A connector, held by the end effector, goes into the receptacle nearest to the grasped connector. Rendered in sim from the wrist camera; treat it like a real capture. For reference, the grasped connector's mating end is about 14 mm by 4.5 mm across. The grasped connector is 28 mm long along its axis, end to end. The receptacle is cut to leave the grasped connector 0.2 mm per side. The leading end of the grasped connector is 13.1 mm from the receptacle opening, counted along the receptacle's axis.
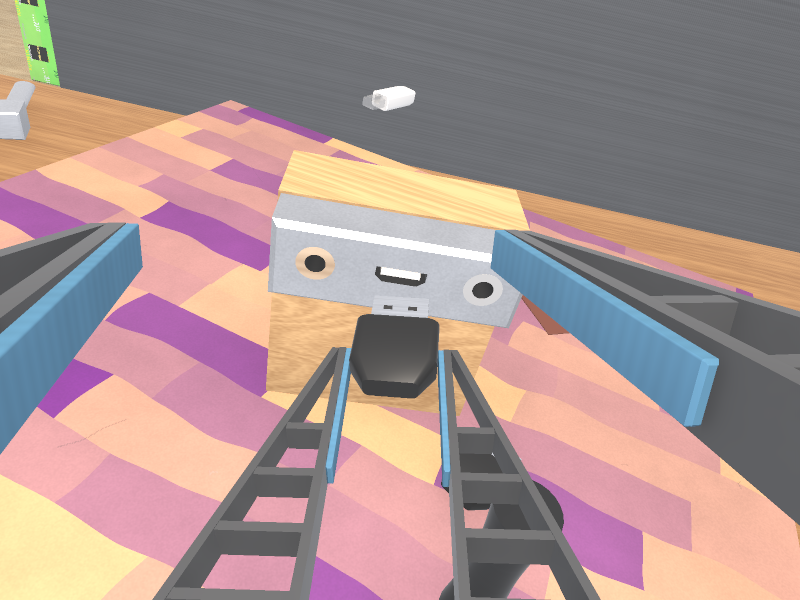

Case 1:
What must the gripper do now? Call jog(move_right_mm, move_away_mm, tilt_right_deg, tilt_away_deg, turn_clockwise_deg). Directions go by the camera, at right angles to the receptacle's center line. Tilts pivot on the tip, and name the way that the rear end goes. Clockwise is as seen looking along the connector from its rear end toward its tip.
jog(-0.4, 1.2, 5, -5, 11)
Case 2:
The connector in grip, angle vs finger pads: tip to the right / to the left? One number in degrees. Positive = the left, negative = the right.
-4
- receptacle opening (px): [400, 277]
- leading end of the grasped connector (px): [401, 302]
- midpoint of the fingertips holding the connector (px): [394, 356]
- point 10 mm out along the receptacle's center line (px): [400, 299]
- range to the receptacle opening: 15.5 cm
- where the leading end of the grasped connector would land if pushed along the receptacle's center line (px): [401, 273]
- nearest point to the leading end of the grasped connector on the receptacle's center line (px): [400, 306]
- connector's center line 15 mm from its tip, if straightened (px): [401, 341]
